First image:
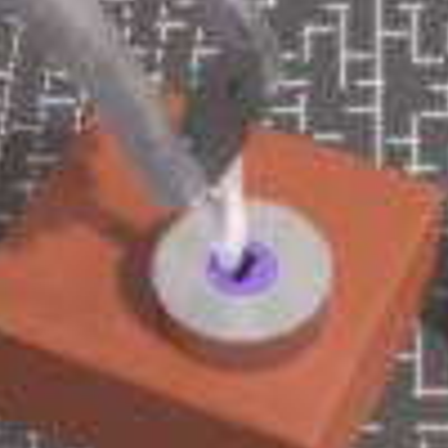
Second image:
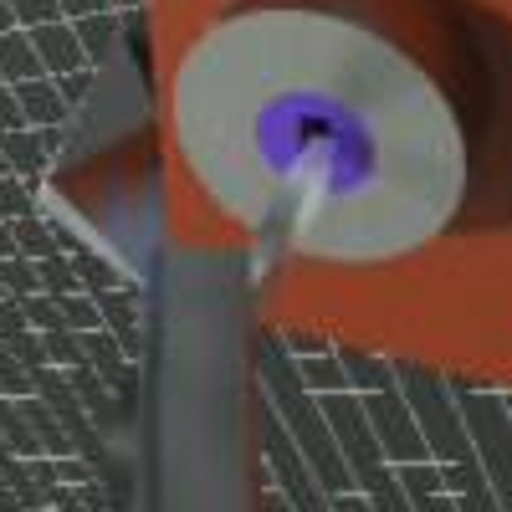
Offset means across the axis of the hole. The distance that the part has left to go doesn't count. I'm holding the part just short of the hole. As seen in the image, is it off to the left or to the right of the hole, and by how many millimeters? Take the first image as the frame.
To the left, 2 mm
